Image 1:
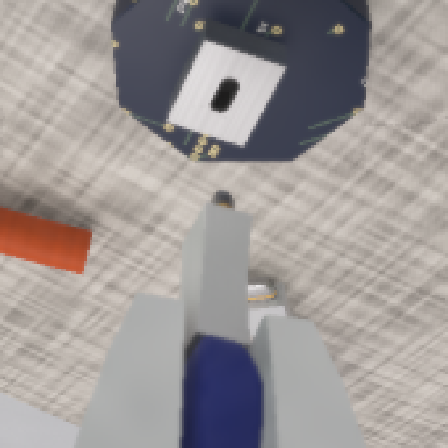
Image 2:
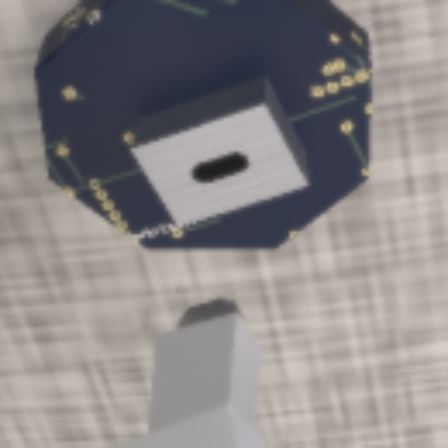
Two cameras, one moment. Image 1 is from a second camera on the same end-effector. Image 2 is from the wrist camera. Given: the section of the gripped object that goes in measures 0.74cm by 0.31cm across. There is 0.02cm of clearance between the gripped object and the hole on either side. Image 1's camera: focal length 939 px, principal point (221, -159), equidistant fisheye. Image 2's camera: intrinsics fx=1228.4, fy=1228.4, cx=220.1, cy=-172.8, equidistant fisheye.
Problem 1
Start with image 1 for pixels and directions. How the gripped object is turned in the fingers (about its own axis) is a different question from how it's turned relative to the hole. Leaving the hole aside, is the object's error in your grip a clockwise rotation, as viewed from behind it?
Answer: Yes

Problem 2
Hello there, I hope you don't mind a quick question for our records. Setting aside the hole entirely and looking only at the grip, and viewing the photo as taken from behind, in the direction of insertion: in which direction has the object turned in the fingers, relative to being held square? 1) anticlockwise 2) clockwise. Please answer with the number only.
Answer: 2
